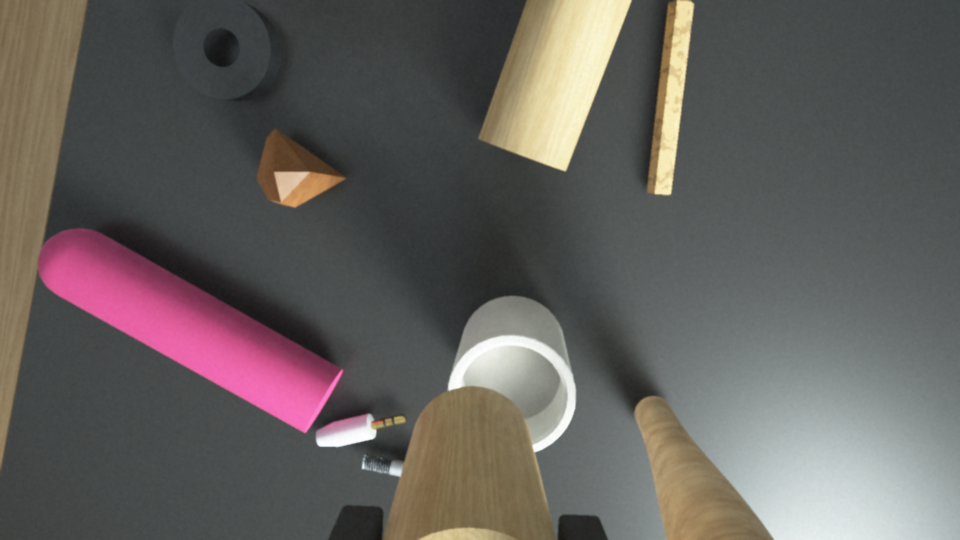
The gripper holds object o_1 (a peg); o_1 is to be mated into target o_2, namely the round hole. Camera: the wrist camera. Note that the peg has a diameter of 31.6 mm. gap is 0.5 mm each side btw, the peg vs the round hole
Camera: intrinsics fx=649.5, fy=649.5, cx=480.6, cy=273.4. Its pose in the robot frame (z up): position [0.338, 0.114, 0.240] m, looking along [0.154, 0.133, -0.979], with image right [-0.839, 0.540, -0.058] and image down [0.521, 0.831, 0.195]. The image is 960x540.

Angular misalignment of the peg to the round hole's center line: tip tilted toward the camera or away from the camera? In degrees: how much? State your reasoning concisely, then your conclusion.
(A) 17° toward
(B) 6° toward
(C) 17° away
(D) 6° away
If it were straight, the peg would be seen about 26° from end-on
It's seen about 20° from end-on
Its rear end leans 26 - 20 = 6° toward the camera, so its tip points away from the camera
Answer: D

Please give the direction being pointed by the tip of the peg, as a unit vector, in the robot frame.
[0.11, 0.05, -0.99]

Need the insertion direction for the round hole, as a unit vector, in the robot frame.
[0.00, 0.00, -1.00]

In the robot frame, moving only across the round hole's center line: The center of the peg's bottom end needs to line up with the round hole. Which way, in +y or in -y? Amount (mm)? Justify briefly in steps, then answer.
Move right ≈ 9.9 mm, along [-0.79, 0.61, 0.00]
Move away from the camera ≈ -2.5 mm, along [0.61, 0.79, 0.00]
y: 9.9 × 0.61 + -2.5 × 0.79 = 4.1 mm
Answer: +y, 4.1 mm

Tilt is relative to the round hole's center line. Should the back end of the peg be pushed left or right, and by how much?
Left, 3°

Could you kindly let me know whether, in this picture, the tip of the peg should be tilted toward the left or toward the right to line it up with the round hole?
The tip should be tilted toward the right.

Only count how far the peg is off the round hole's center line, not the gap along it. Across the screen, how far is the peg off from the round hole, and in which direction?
9.9 mm to the left

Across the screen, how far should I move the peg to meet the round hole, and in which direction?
9.9 mm to the right

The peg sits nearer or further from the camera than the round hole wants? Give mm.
Further, 2.5 mm.

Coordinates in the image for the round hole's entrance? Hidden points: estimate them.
(511, 396)

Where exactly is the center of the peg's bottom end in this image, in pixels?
(471, 444)

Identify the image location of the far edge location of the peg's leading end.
(466, 501)

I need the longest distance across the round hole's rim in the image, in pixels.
106 px

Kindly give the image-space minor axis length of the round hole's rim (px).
99 px

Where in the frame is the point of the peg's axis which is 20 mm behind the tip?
(470, 474)

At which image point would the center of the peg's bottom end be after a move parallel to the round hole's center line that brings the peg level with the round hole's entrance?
(478, 401)

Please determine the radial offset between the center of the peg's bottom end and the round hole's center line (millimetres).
10.2 mm
